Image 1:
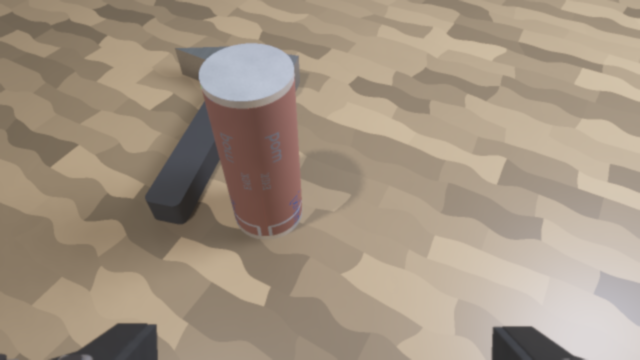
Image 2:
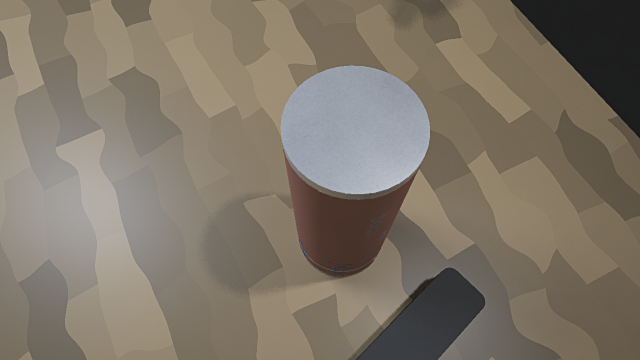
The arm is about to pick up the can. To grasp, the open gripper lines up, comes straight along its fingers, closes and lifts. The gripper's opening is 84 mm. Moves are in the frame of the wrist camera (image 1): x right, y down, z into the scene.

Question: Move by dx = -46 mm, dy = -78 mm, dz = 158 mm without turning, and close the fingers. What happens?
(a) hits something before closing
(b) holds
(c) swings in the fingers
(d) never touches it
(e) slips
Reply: b
